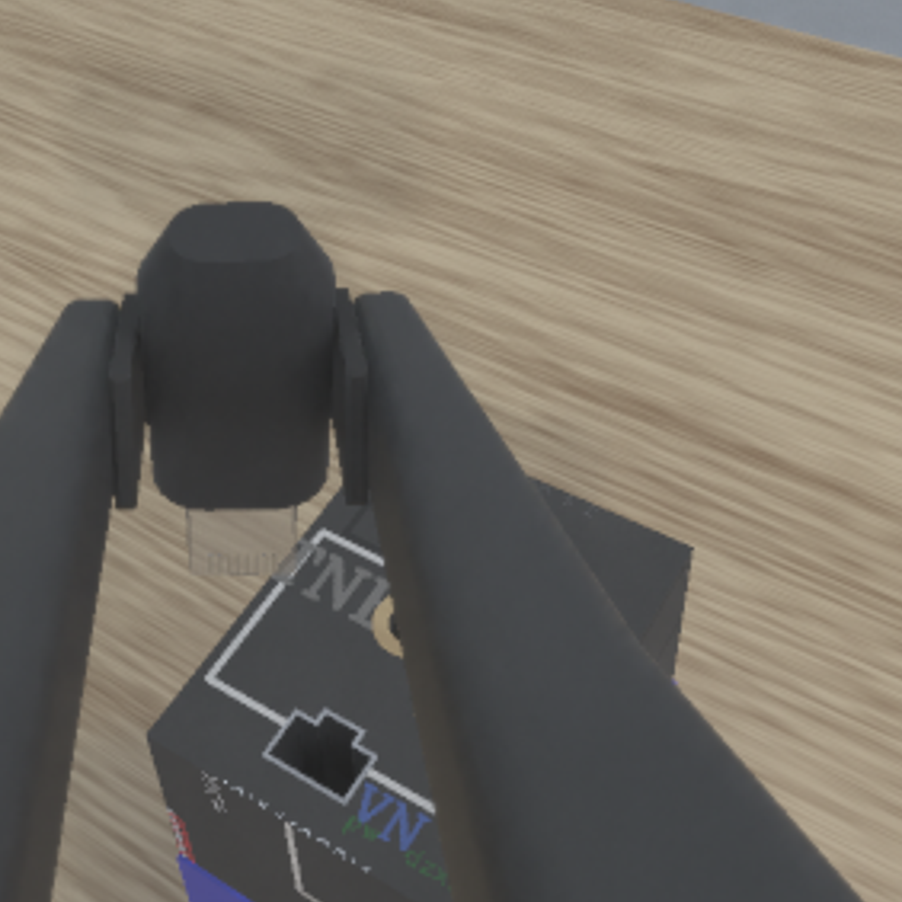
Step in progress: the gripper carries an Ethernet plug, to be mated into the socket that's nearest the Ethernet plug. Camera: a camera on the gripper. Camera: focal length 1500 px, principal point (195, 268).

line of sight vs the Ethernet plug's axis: 36°
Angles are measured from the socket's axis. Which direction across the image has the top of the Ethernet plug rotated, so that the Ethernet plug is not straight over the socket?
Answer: Right
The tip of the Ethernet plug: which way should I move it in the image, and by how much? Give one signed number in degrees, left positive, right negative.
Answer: -5°
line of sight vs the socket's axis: 29°
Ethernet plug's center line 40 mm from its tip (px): (235, 295)
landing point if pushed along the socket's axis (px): (280, 765)
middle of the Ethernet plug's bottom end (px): (242, 551)
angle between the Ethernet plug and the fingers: 65°
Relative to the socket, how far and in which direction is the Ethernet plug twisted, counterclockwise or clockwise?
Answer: It's twisted 36° counterclockwise.
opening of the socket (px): (319, 755)
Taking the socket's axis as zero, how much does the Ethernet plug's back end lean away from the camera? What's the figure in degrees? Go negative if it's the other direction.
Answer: -1
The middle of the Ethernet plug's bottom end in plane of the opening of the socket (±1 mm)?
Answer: no
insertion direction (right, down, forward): [0.13, 0.73, 0.67]
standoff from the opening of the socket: 0.047 m
